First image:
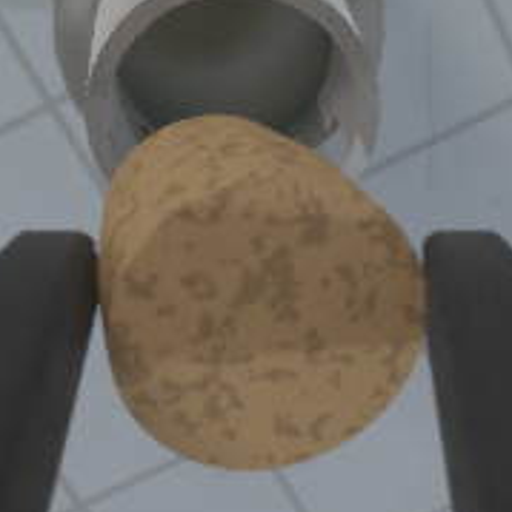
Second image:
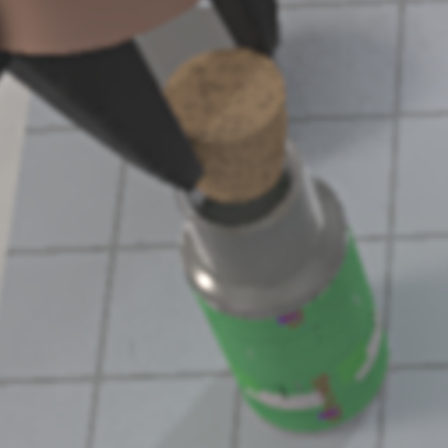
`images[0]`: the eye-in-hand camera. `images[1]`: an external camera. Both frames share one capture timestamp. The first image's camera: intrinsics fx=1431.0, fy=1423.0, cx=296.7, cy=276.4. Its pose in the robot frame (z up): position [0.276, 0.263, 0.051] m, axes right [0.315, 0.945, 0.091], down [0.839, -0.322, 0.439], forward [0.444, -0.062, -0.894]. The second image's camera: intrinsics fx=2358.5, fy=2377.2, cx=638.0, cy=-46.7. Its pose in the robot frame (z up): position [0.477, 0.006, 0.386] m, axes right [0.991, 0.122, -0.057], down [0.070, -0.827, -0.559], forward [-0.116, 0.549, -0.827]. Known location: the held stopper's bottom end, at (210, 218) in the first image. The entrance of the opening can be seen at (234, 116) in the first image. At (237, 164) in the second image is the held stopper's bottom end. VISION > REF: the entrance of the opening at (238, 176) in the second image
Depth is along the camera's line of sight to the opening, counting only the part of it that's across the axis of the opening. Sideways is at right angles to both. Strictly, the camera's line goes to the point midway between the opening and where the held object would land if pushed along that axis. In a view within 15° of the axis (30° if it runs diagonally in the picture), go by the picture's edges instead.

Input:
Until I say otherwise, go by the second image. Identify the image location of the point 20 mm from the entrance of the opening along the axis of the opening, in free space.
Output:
(221, 133)
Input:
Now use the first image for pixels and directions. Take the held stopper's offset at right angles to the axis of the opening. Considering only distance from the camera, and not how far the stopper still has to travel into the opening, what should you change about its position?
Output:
Move it closer to the camera
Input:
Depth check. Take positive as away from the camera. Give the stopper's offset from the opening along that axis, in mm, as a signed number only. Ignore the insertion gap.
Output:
+4.8
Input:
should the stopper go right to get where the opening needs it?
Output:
yes
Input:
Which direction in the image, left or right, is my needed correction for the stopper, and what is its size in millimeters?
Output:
Right, 3.6 mm
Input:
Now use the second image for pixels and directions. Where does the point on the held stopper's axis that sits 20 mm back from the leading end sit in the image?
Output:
(226, 107)
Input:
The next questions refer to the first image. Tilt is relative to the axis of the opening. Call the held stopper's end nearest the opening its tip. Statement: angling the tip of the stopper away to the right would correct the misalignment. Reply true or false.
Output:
true
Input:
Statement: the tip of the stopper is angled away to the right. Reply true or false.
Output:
false
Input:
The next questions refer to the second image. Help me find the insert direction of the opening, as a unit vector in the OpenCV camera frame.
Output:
[0.06, 0.56, 0.83]
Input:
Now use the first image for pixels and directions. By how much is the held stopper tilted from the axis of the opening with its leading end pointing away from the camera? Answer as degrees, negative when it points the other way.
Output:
0.4
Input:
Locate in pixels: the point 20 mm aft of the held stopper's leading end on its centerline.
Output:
(259, 306)
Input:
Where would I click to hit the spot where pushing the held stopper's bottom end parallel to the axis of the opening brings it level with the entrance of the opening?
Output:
(205, 162)
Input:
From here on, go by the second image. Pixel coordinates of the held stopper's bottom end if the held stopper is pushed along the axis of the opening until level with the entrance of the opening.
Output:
(250, 195)
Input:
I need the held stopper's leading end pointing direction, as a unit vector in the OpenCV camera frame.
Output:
[0.00, 0.69, 0.73]
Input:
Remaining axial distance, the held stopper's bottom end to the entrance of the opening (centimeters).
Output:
1.46 cm
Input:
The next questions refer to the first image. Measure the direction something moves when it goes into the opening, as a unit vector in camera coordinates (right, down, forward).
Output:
[-0.09, -0.44, 0.89]
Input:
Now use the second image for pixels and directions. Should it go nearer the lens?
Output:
No
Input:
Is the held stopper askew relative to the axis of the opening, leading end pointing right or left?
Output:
left
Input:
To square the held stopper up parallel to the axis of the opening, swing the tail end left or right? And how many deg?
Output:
left, 6.5 deg
